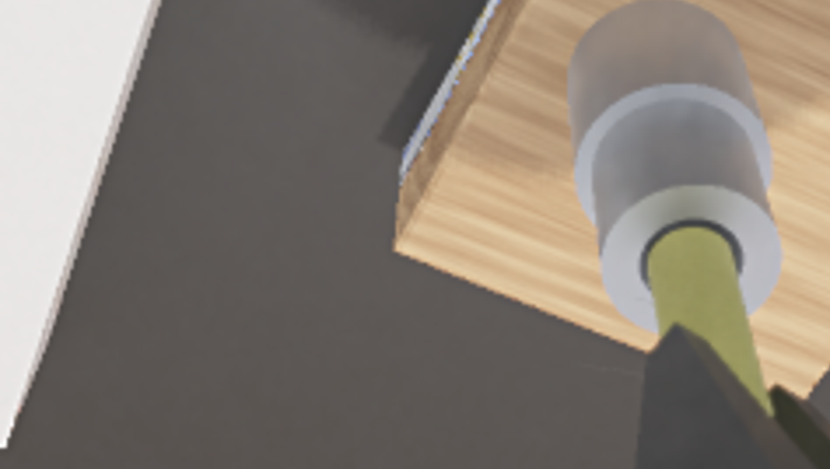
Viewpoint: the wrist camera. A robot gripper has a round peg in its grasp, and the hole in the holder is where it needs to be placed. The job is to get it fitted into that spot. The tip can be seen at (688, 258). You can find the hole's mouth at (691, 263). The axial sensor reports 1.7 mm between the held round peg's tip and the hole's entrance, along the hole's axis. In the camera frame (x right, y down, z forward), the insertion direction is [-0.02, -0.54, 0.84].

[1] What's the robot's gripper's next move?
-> Shift the round peg 1.9 mm to the far side. Then guide it straight in.
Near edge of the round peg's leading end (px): (683, 231)
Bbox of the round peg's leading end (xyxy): [656, 230, 720, 284]
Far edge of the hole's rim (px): (699, 305)
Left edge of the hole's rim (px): (639, 273)
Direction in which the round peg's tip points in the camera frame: [-0.03, -0.55, 0.83]
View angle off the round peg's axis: 34°
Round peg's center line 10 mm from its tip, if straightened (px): (698, 309)
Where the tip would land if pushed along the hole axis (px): (687, 249)
